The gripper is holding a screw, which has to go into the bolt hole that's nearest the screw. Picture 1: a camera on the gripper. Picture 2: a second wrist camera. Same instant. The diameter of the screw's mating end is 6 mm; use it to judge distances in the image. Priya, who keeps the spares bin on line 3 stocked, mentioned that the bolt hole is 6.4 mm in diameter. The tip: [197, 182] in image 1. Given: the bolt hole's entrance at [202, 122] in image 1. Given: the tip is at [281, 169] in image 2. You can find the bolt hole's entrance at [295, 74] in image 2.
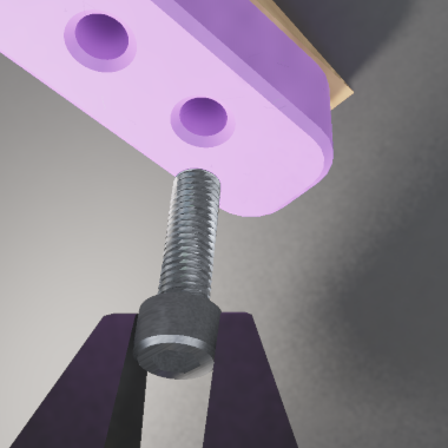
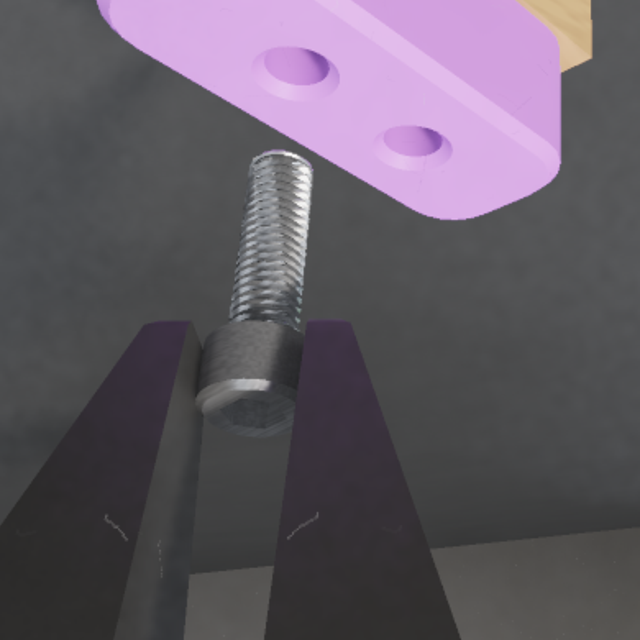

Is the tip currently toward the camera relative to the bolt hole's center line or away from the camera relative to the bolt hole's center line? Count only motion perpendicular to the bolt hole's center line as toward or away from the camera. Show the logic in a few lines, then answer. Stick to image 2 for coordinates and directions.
Image 2: tip at [281, 169], bolt hole at [295, 74]
Image 1: tip at [197, 182], bolt hole at [202, 122]
Let g be the gap along the axis, d the offset away from image 2's camera, and s the offset to the right in image 2
s ≈ -0.2 mm
In image 2 it looks 8.8 mm out along the axis: 0.8 g + 0.6 d = 8.8
In image 1 it looks 7.5 mm out along the axis: 0.6 g - 0.8 d = 7.5
Solving: g = 11.5 mm, d = -0.7 mm
So: Toward
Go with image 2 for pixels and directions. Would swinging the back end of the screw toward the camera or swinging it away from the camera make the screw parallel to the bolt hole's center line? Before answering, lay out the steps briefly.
If it were straight, the screw would be seen about 58° from end-on
It's seen about 50° from end-on
Its back end leans 58 - 50 = 8° toward the camera, so its tip points away from the camera
So: Away
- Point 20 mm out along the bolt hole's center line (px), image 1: [191, 226]
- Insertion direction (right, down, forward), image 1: [-0.05, -0.74, 0.67]
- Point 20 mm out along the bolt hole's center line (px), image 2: [272, 253]
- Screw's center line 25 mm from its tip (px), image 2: [254, 408]
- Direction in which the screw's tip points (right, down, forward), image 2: [-0.01, -0.82, 0.57]
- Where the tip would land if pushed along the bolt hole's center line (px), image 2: [294, 70]
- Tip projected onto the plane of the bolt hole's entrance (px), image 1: [203, 126]
